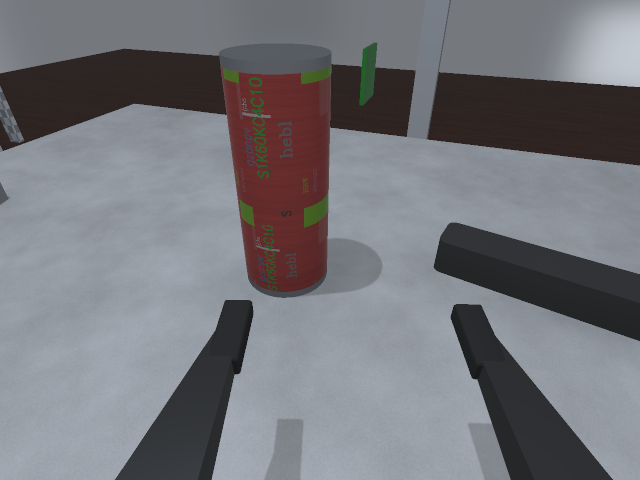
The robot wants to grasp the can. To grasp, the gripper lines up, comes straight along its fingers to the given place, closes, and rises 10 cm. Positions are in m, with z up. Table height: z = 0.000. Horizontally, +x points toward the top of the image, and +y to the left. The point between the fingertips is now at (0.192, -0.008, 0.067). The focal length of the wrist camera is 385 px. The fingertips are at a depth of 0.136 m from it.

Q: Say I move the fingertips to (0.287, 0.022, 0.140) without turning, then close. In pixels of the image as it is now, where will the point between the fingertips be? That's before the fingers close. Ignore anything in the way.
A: (279, 39)

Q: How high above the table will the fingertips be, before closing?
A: 0.140 m

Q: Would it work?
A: No

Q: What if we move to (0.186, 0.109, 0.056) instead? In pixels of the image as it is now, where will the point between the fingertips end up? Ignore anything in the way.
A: (21, 341)

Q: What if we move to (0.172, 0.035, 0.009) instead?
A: (239, 452)

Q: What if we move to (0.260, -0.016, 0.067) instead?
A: (357, 211)

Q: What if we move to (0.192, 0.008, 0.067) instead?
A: (305, 308)

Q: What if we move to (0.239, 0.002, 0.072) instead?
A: (323, 224)

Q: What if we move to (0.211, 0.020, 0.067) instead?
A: (277, 274)

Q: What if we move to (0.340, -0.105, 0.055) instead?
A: (477, 168)

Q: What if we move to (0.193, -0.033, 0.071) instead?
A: (422, 298)
